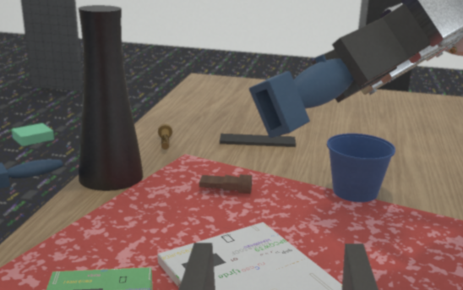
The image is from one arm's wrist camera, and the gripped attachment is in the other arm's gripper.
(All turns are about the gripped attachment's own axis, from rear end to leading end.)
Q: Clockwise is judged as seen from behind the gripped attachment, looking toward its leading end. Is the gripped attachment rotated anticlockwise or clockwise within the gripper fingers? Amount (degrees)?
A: 15 deg anticlockwise

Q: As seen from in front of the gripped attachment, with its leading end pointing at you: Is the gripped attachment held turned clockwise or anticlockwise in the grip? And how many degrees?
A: 15 deg clockwise

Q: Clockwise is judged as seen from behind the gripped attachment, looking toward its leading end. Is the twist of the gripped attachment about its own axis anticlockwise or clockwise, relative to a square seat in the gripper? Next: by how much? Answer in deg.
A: 15 deg anticlockwise

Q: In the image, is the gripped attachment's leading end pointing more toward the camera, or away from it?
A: Toward

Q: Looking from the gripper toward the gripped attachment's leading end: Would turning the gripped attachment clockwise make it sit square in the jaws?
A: Yes
